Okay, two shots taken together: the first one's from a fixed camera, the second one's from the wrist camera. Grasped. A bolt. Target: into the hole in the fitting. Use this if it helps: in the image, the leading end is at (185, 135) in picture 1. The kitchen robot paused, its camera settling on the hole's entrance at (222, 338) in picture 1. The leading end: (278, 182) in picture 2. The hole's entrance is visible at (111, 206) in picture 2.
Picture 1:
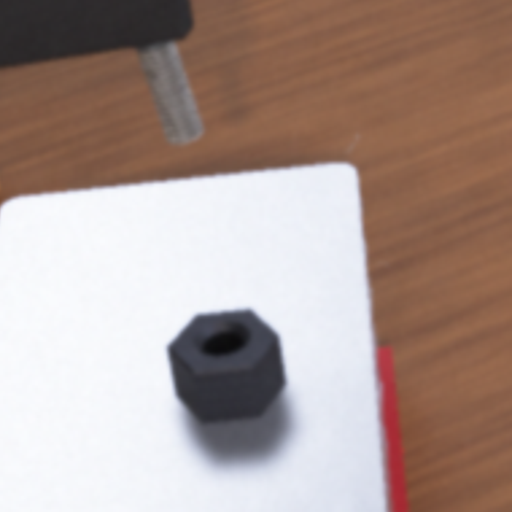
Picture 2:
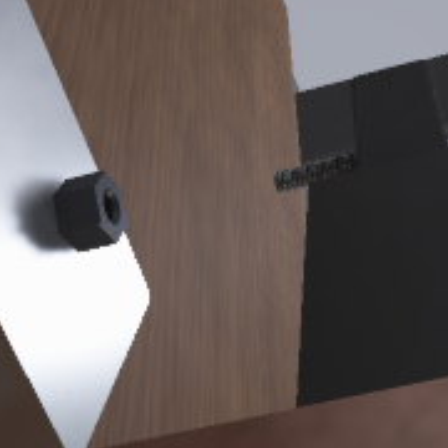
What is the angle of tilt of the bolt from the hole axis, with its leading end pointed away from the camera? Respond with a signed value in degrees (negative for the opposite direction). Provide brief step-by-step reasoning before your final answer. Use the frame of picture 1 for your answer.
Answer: If it were straight, the bolt would be seen about 59° from end-on
It's seen about 64° from end-on
Its tail end leans 64 - 59 = 5° farther from the camera, so its leading end points closer to the camera
Final answer: -5
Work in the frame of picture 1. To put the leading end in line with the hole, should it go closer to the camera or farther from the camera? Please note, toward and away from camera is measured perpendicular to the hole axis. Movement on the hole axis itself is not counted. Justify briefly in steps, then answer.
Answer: Picture 1: leading end at (185, 135), hole at (222, 338)
Picture 2: leading end at (278, 182), hole at (111, 206)
Let g be the gap along the axis, d the offset away from picture 1's camera, and s the offset to the right in picture 1
s ≈ -0.1 mm
In picture 1 it looks 26.3 mm out along the axis: 0.8 g + 0.6 d = 26.3
In picture 2 it looks 3.6 mm across the axis (down is positive): -0.88 d - 0.47 s = 3.6
Solving: g = 35.9 mm, d = -4.0 mm
Final answer: Farther
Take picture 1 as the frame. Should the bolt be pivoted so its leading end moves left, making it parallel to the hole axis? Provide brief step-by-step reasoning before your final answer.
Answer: Leading end at (185, 135)
10 mm back along its center line: (162, 66)
If it were straight, that would be at (173, 67)
The difference has a component of 10.9 px left
At about 8.08 px/mm, that's 10.9 / 8.08 = 1.3 mm
Its tail end leans asin(1.3 / 10) = 7° that way, so its leading end points right
Final answer: Yes
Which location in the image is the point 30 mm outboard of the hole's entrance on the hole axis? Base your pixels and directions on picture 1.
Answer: (190, 156)
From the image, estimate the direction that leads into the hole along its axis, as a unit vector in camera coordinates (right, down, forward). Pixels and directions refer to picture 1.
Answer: [0.08, 0.81, 0.58]
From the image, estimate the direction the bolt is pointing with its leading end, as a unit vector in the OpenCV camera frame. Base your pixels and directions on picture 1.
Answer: [0.22, 0.82, 0.52]
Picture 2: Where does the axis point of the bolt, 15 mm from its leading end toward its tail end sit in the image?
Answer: (345, 166)
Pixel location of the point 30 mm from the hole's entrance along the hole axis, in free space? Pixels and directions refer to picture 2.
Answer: (246, 173)
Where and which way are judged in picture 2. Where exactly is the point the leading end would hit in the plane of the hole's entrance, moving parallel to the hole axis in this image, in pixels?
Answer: (119, 221)
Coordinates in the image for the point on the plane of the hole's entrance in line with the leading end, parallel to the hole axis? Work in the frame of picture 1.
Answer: (224, 355)
